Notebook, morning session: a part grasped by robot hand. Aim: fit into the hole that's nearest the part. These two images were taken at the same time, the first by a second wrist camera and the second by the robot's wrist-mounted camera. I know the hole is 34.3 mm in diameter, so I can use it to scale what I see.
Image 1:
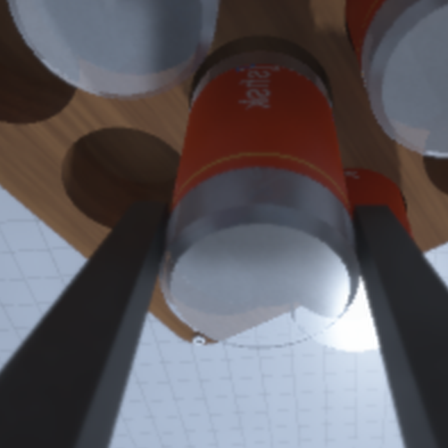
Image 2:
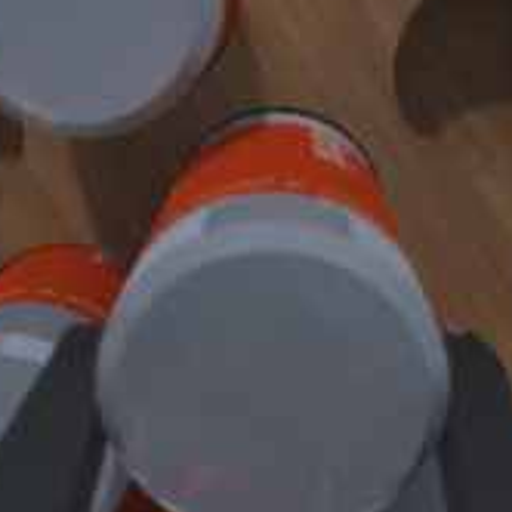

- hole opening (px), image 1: (260, 105)
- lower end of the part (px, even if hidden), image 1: (261, 113)
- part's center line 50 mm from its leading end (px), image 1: (260, 261)
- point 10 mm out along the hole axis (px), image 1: (260, 127)
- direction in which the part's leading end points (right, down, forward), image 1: [-0.01, -0.64, 0.77]
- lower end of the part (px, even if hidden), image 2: (277, 211)
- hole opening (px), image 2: (277, 210)
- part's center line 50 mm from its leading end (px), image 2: (272, 363)
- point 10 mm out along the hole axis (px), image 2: (277, 230)
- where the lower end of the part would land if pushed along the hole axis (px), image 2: (277, 206)
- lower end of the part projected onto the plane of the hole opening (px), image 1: (261, 107)
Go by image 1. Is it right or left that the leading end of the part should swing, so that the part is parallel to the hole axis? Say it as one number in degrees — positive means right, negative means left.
0.0
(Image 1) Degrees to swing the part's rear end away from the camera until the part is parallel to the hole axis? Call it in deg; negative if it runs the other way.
+0.2
